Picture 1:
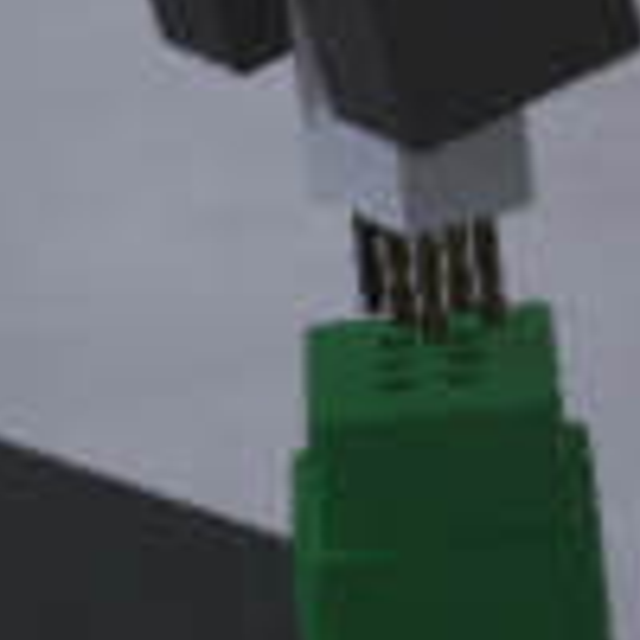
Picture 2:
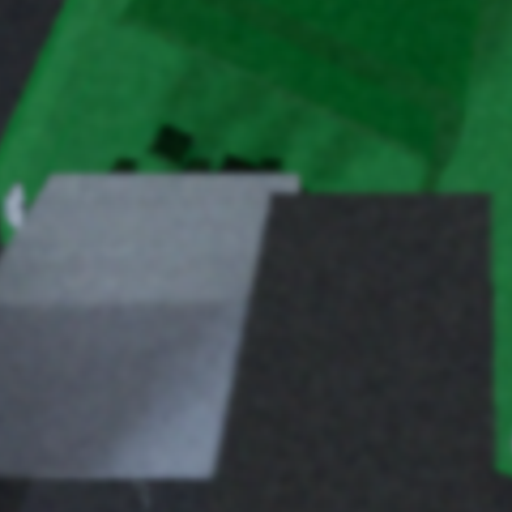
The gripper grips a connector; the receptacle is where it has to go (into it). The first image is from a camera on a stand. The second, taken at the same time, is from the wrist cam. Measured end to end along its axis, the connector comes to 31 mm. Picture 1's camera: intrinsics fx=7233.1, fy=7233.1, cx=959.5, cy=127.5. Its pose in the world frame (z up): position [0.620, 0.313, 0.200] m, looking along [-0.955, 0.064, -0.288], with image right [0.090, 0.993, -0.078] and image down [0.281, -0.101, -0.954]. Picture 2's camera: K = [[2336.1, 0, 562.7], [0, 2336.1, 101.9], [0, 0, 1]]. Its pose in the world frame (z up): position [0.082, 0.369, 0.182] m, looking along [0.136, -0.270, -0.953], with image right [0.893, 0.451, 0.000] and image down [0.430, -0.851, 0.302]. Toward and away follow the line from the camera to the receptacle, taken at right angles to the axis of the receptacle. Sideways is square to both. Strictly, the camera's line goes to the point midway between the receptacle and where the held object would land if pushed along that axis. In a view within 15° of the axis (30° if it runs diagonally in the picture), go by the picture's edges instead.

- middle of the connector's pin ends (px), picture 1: (434, 318)
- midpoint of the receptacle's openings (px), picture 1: (430, 359)
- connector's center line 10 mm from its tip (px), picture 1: (421, 195)
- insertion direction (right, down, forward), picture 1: [0.08, 0.95, 0.29]
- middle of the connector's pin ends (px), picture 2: (201, 203)
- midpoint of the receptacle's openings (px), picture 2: (221, 205)
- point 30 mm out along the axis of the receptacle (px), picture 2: (151, 378)
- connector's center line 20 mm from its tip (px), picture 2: (154, 313)
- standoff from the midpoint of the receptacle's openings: 2.8 mm
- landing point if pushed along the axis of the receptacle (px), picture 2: (207, 189)
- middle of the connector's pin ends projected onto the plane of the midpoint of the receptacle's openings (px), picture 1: (437, 353)
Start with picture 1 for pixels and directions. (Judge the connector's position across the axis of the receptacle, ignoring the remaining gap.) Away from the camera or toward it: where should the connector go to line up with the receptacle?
Toward it
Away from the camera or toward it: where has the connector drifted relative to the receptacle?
Away from it
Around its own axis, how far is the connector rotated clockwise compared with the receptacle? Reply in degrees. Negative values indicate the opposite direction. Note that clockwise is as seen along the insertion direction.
-27
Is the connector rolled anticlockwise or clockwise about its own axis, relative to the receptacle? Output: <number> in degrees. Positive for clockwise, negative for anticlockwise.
-27
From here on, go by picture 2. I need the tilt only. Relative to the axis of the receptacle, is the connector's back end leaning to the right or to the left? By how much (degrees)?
0°
